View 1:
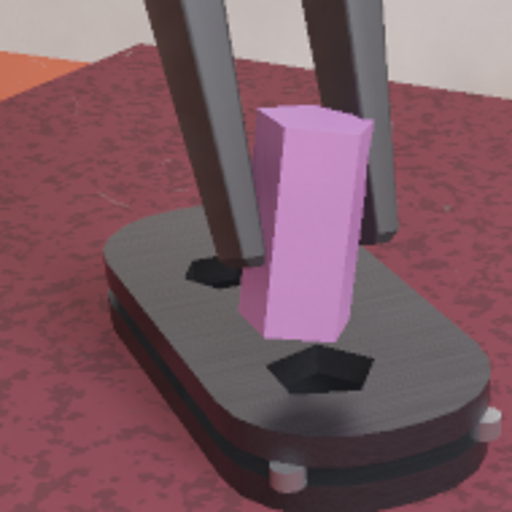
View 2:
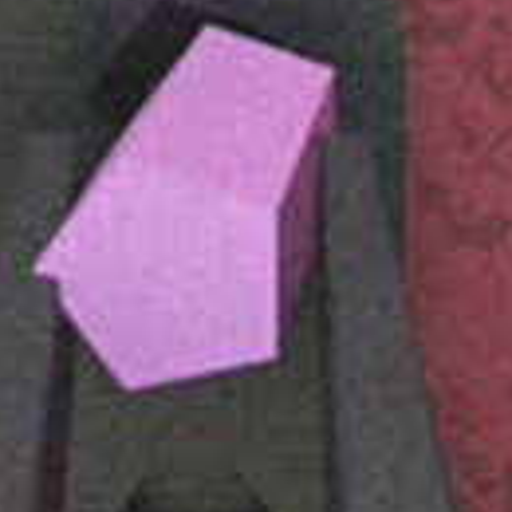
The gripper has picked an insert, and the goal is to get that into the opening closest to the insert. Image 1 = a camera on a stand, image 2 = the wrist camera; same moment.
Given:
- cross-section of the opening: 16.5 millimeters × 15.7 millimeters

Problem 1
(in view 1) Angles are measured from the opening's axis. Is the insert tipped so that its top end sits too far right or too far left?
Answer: right
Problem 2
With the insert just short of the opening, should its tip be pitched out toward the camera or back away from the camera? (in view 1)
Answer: Back away from the camera
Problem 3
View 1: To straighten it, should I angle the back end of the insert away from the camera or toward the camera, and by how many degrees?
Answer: Toward the camera, 5 degrees
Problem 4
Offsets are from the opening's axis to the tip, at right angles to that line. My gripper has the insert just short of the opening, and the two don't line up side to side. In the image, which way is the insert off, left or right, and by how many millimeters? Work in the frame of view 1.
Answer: Left, 3.6 mm
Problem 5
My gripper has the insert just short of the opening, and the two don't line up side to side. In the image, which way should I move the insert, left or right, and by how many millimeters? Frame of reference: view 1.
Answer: Right, 3.6 mm
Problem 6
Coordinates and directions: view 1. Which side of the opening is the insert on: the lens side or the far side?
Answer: the lens side
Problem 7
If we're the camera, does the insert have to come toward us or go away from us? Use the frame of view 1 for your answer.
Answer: away from us
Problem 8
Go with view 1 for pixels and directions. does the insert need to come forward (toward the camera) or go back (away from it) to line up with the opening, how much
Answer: back, 1.6 mm
